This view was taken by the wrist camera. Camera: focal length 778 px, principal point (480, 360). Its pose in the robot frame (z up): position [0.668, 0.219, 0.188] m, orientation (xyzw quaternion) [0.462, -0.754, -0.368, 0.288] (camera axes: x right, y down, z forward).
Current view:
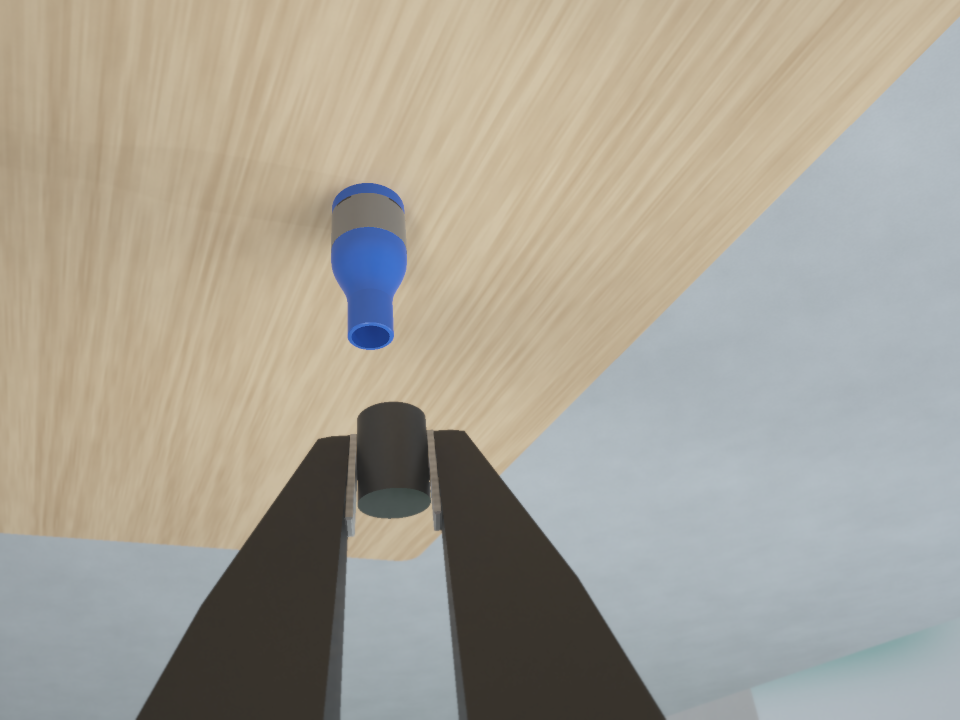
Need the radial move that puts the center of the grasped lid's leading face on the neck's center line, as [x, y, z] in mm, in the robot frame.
[2.7, 3.6, 0.0]
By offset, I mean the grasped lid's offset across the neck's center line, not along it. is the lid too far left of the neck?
no
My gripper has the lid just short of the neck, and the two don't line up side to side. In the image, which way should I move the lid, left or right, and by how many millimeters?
Left, 4.5 mm
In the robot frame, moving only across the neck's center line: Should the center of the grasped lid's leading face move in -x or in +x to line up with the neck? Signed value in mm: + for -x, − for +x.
-2.7
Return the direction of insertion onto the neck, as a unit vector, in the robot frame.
[0.00, 0.00, -1.00]
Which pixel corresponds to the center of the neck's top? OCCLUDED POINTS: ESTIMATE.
(370, 337)
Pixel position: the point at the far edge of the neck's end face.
(371, 350)
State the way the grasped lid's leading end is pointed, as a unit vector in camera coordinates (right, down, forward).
[-0.09, -0.82, 0.56]
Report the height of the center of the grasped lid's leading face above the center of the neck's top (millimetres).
23.8 mm
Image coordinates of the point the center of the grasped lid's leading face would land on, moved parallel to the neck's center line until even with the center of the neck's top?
(388, 338)
